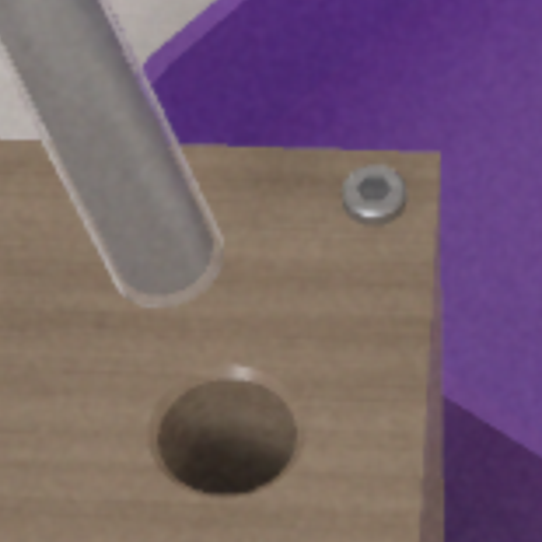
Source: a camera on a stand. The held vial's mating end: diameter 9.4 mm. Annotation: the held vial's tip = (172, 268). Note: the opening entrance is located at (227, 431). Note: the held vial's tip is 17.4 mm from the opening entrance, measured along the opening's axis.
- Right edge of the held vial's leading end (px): (222, 253)
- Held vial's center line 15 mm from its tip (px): (110, 141)
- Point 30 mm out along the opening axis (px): (207, 214)
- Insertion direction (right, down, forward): [-0.01, 0.63, 0.78]
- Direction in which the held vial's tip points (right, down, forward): [0.26, 0.69, 0.68]
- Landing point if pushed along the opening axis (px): (185, 390)
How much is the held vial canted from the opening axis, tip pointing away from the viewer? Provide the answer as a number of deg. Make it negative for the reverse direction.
-9
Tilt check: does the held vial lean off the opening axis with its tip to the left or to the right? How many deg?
15° right
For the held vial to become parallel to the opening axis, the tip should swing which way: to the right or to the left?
Left
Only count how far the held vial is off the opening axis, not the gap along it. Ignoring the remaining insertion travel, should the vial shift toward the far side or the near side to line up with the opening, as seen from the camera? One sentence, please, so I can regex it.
It should shift toward the near side.
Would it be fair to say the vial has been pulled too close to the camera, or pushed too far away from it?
pushed
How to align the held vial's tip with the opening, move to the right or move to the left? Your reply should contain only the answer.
Right
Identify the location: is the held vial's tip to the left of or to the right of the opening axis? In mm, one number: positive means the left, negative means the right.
3.1
